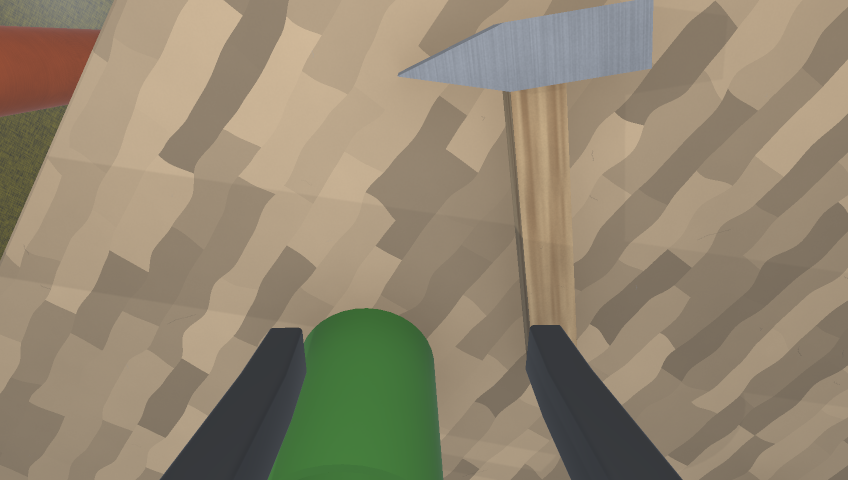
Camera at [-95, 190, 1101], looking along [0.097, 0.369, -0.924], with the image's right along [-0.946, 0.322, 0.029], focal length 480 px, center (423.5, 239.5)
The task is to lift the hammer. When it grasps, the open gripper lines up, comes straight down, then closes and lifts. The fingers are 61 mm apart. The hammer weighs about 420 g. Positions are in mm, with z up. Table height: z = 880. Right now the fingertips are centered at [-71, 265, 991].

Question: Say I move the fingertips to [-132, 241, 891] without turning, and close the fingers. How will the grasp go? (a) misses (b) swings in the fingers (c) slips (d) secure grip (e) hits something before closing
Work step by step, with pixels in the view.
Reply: Open fingertips: [459, 130] and [598, 130]
Their height above the table: 11 mm
Way in: clear.
The fingers overlap it by 8 mm from their tips.
Width at the pads: 23 mm
Once gripped, the pads press on it about 5° from head-on.
Weight: about 420 g
Center of mass: [540, 70], 24 mm horizontally from the middle of where it's gripped
The pads can hold that.
Answer: d

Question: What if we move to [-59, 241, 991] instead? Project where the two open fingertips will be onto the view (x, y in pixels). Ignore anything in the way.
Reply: [223, 291] and [461, 289]

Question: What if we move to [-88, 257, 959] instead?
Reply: [363, 259] and [550, 258]
